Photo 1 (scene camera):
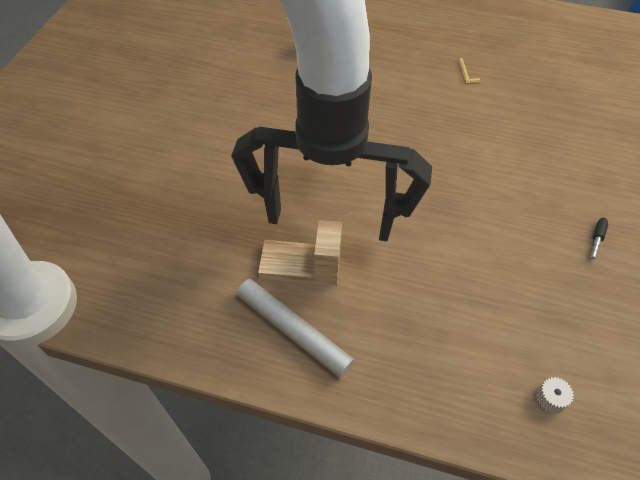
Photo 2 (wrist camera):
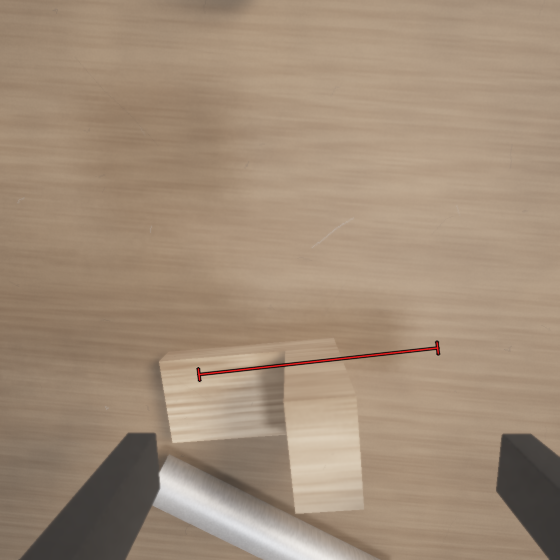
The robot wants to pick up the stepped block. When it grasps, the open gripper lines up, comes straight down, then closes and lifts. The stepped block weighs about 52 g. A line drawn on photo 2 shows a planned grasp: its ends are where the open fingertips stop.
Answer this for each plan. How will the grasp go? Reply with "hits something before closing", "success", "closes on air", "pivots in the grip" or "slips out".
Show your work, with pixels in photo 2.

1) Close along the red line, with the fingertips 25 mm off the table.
Open fingertips: (198, 374) and (437, 348)
Way in: clear.
The fingers overlap it by 32 mm from their tips.
Width at the pads: 23 mm
Once gripped, the pads press on it head-on.
Weight: about 52 g
Center of mass: (283, 403), 23 mm horizontally from the middle of where it's gripped
The pads can hold that.
Answer: success
